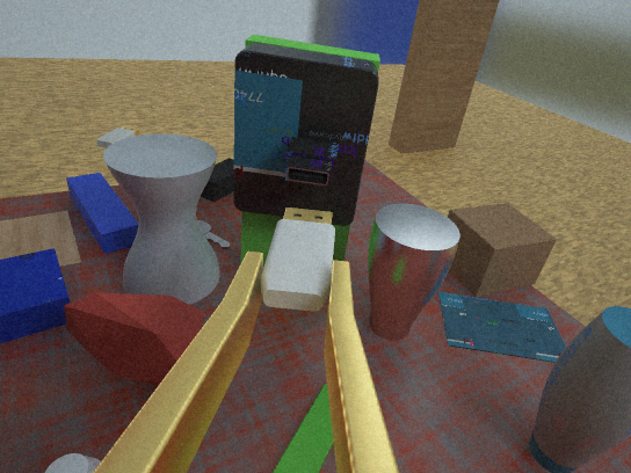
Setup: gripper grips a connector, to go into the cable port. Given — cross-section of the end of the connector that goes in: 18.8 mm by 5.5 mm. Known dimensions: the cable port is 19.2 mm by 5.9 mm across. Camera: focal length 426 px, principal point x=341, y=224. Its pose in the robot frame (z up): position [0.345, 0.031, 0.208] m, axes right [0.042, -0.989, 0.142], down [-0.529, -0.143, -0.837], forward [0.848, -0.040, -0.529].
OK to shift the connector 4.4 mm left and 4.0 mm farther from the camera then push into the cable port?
No. Roll the connector 2° clockwise, as seen from its back end. Then make that move, and slide it straight in.
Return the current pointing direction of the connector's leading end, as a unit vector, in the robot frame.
[1.00, 0.01, 0.04]
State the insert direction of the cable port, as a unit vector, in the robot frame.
[1.00, 0.00, 0.00]
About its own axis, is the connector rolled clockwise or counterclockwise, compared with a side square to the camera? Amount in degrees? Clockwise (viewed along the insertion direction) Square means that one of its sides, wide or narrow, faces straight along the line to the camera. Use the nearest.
6° counterclockwise
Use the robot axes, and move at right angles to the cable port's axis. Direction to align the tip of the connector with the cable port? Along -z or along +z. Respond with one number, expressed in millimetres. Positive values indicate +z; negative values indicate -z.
-3.5
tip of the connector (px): x=309, y=214
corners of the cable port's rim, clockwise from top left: x=288, y=168, x=327, y=173, x=326, y=184, x=288, y=178
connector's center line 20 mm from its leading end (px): x=303, y=244
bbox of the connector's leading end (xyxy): [285, 206, 332, 222]
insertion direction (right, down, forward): [0.04, -0.53, 0.85]
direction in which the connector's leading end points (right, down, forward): [0.04, -0.56, 0.83]
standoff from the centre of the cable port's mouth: 41.8 mm
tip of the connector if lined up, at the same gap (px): x=296, y=220
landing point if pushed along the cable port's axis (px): x=318, y=171
